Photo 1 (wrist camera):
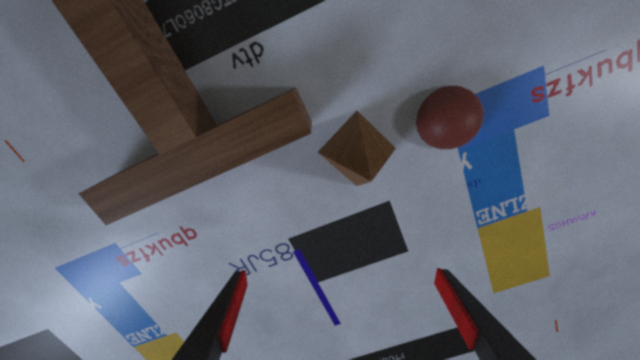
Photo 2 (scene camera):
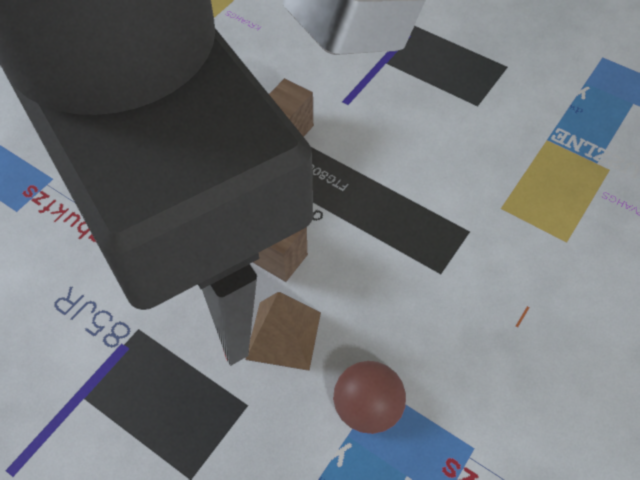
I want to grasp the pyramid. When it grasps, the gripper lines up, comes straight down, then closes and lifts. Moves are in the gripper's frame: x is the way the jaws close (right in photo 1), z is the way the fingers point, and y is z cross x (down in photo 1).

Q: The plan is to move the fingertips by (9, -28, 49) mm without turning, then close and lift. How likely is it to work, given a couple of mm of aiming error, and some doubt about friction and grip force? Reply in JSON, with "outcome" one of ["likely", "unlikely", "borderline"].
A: {"outcome": "unlikely"}

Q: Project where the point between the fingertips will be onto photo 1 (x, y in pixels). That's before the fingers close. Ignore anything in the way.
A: (351, 173)

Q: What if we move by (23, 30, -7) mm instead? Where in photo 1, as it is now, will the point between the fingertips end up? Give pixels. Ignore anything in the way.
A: (393, 339)

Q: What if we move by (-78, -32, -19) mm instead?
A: (105, 243)
